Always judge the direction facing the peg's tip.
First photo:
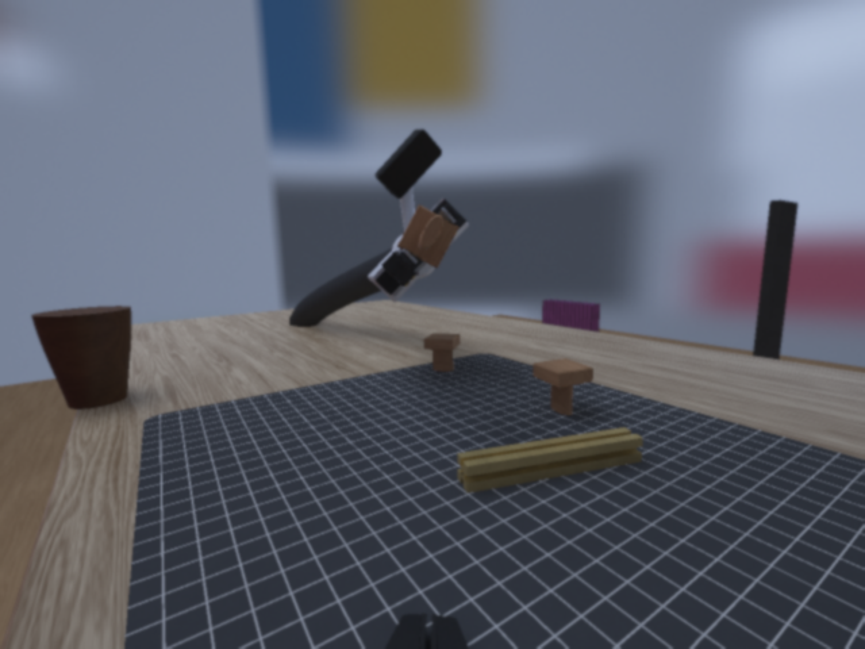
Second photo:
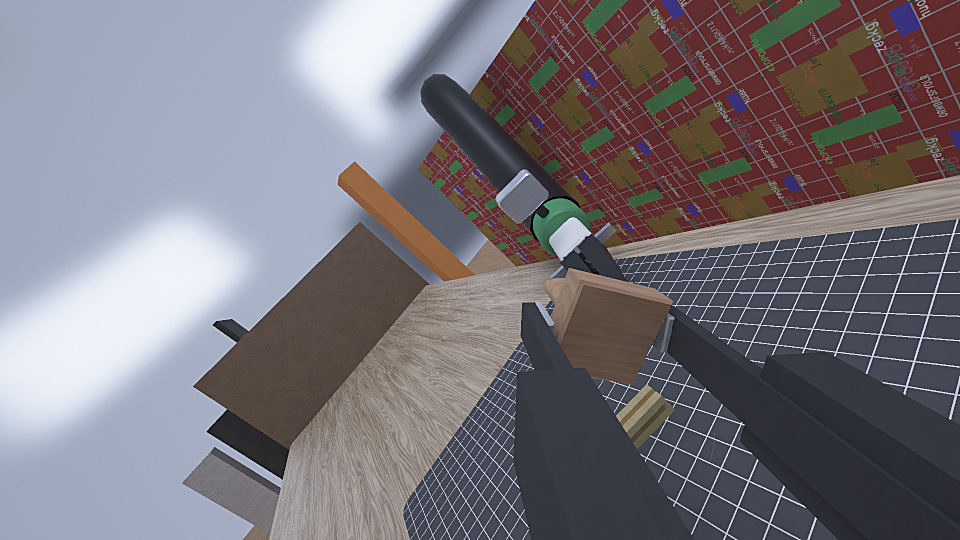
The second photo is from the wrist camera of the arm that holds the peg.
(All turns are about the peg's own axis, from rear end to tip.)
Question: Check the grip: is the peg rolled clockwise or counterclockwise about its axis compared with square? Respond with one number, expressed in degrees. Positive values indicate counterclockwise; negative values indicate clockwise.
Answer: 15.6
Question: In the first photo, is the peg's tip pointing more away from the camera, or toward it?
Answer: toward
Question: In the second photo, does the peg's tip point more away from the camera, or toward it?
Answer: away
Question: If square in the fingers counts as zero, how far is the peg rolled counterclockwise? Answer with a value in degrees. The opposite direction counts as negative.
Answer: 15.6
